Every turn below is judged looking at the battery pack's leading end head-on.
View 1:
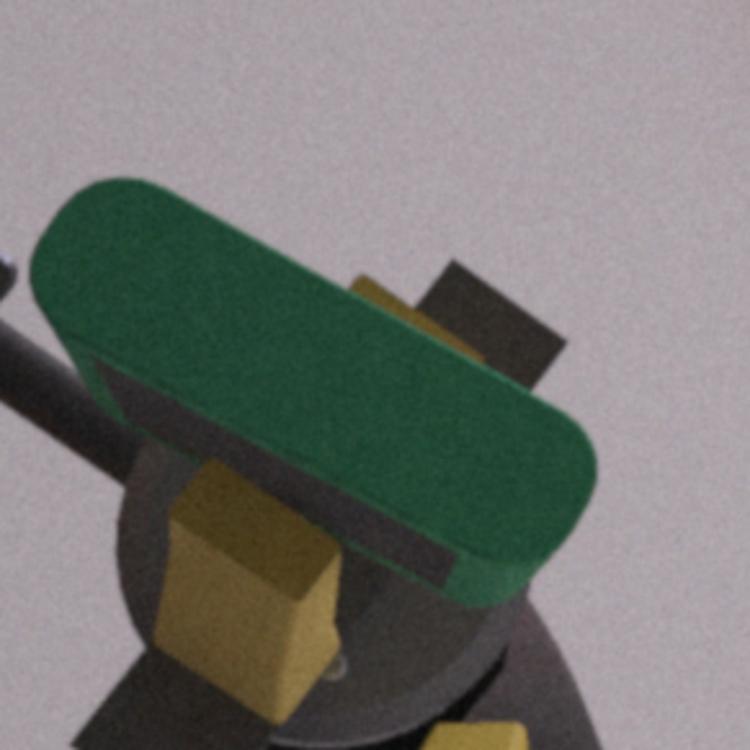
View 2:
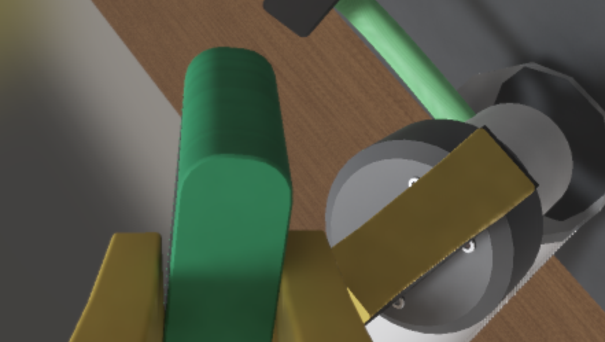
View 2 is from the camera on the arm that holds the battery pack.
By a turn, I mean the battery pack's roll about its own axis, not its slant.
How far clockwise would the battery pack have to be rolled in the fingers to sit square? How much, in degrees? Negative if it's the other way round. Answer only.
6
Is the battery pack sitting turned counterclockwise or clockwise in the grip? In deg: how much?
6 degrees counterclockwise
